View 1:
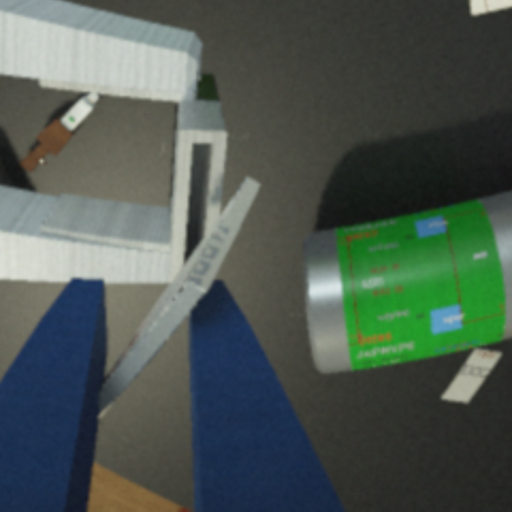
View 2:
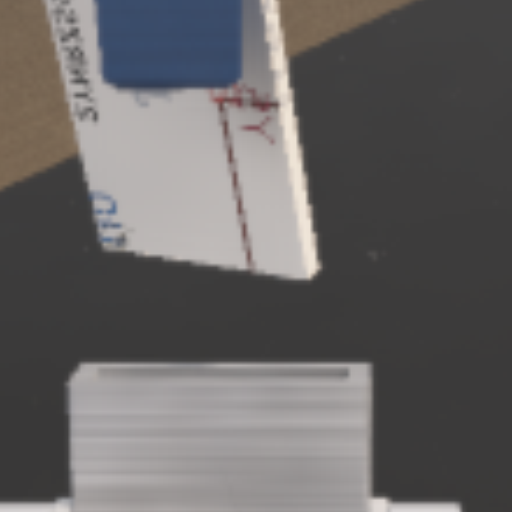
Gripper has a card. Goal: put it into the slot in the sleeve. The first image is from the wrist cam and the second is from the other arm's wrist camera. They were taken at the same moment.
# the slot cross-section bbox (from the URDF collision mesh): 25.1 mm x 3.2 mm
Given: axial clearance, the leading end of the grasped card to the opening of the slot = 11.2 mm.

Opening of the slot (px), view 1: [197, 212]
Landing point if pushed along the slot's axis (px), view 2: [210, 369]
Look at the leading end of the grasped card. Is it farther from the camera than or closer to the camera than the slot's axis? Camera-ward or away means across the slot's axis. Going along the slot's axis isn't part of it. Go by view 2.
Farther
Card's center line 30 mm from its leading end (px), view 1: [142, 352]
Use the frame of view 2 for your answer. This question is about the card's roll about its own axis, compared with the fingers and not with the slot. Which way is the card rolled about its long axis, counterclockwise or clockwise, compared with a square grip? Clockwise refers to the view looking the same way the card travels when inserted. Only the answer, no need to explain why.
Clockwise
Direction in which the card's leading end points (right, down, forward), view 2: [0.11, 0.88, 0.45]
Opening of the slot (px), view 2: [221, 373]
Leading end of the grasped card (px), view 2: [207, 259]
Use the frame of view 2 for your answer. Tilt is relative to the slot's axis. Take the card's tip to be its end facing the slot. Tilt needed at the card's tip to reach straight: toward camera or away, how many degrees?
Toward, 16°
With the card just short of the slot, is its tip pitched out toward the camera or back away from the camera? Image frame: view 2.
Back away from the camera
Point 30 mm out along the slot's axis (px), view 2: [214, 71]
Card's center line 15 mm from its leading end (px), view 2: [180, 122]
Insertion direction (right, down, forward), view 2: [0.00, 0.98, 0.18]
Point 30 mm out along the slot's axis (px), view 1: [206, 329]
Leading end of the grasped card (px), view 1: [209, 242]
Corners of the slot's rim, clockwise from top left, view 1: [192, 142], [212, 143], [201, 275], [182, 274]
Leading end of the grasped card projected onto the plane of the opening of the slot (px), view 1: [205, 206]
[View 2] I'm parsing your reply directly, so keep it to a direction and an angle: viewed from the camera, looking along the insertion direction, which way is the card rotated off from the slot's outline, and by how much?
clockwise 26°
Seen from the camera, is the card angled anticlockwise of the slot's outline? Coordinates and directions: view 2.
No
